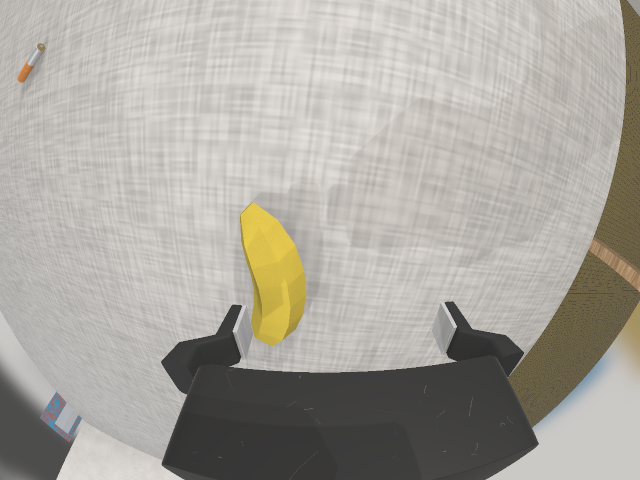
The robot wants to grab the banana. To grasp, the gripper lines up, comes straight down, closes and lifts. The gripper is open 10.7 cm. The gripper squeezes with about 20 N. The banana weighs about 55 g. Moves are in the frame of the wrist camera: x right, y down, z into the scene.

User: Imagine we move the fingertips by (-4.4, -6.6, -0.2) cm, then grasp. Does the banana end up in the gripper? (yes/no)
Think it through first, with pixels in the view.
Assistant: Open fingertips: (179, 204) and (364, 198)
Their height above the table: 1.1 cm
Way in: clear.
The fingers overlap it by 0.7 cm from their tips.
They meet a corner or a slope.
That's too steep for friction to hold.
Answer: no
